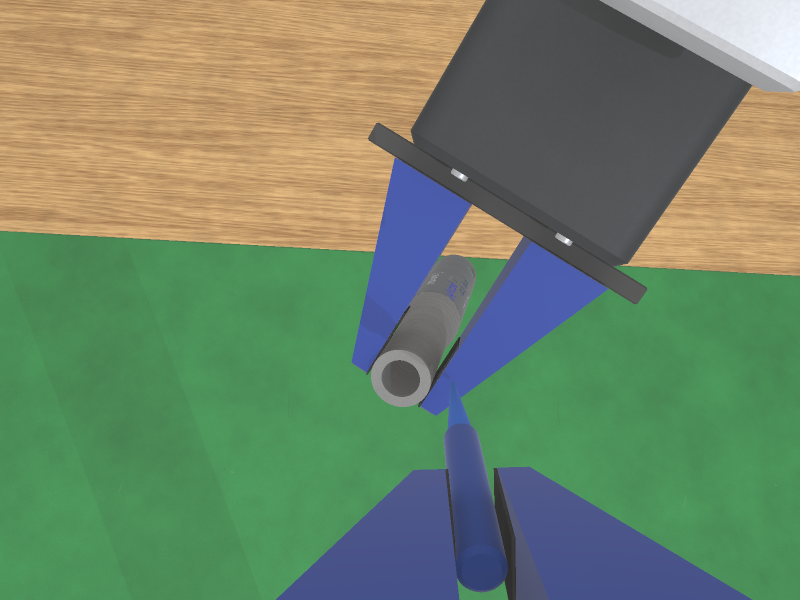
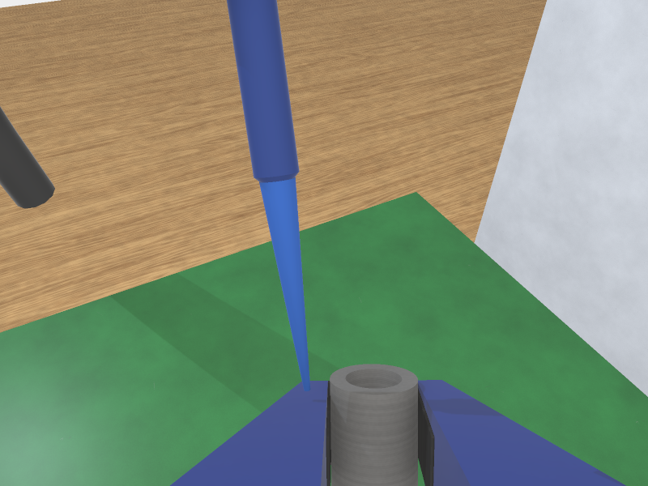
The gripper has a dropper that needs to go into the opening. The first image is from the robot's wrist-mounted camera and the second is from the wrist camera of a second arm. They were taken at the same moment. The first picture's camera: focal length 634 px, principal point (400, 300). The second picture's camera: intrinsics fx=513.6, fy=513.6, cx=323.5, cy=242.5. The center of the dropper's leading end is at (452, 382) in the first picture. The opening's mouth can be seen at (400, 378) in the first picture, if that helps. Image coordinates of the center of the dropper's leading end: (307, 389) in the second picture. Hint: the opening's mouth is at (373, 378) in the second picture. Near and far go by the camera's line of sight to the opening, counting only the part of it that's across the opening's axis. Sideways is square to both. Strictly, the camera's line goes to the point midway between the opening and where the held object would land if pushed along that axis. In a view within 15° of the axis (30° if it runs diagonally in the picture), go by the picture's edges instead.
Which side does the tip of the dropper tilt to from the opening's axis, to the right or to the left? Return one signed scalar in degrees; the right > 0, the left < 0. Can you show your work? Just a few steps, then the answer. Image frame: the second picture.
Tip at (307, 389)
50 mm back along its center line: (272, 142)
If it were straight, that would be at (302, 142)
The difference has a component of 26.9 px to the left
At about 5.26 px/mm, that's 26.9 / 5.26 = 5.1 mm
Its tail end leans asin(5.1 / 50) = 6° that way, so its tip points to the right
Final answer: 6
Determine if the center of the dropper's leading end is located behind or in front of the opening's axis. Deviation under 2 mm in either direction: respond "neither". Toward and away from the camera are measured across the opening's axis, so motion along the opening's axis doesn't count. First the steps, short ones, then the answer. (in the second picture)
The second picture: tip at (307, 389), opening at (373, 378)
The first picture: tip at (452, 382), opening at (400, 378)
Let g be the gap along the axis, d the offset away from the second picture's camera, and s the offset to the right in the second picture
s ≈ -14.1 mm
In the second picture it looks -2.5 mm out along the axis: 0.94 g + 0.34 d + 0.02 s = -2.5
In the first picture it looks -6.4 mm out along the axis: 0.41 g + 0.91 d - 0.08 s = -6.4
Solving: g = 0.8 mm, d = -8.6 mm
Final answer: in front
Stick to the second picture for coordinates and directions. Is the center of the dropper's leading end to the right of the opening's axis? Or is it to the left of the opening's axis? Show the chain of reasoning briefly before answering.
Tip at (307, 389), opening at (373, 378)
Gap along the axis ≈ 0.7 mm
Pushed straight in, it lands at (307, 392)
Its miss has a component of 66.4 px to the left
Scale that way ≈ 4.71 px/mm
Offset = 66.4 / 4.71 = 14.1 mm
Final answer: left
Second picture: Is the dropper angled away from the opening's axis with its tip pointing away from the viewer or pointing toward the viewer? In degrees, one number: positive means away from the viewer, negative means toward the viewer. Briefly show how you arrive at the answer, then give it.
If it were straight, the dropper would be seen about 69° from end-on
It's seen about 62° from end-on
Its tail end leans 69 - 62 = 7° toward the viewer, so its tip points away from the viewer
Final answer: 7
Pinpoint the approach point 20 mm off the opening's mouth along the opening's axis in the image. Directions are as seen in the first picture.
(387, 404)
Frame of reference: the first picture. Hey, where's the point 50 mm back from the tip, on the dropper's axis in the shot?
(462, 450)
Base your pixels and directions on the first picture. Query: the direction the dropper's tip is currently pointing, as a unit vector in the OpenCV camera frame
[0.03, -0.19, 0.98]
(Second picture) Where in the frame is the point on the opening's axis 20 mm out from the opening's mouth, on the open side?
(372, 288)
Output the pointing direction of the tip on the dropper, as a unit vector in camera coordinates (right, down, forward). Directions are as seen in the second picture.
[0.12, 0.97, 0.22]
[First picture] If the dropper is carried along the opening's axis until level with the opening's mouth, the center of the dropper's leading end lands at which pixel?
(452, 381)
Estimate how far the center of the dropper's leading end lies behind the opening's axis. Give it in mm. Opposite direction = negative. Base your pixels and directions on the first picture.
-5.9
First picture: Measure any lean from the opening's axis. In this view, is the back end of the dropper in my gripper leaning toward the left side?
No
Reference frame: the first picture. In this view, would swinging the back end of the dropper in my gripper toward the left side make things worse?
No
